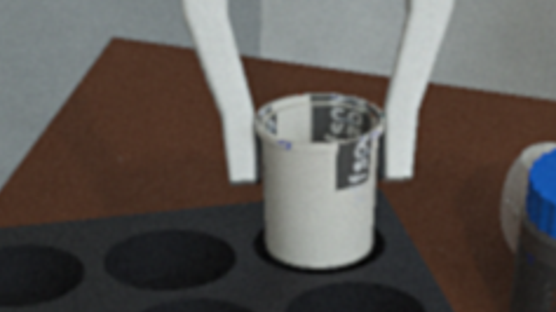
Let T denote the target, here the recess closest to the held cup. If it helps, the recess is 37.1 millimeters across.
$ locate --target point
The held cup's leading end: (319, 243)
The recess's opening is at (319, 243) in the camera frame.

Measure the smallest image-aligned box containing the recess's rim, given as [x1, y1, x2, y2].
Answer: [252, 214, 385, 274]

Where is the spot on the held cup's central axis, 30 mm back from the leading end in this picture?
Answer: (319, 143)

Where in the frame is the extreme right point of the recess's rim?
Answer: (385, 243)

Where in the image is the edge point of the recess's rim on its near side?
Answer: (318, 274)

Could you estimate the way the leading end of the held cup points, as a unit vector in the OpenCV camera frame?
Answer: [0.04, 0.86, 0.51]

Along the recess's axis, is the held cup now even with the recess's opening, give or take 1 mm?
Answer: yes

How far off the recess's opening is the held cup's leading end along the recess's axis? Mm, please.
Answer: 0.2 mm

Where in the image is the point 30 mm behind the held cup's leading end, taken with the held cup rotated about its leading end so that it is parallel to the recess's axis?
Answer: (319, 143)

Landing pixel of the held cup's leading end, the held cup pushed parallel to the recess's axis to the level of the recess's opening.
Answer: (319, 243)
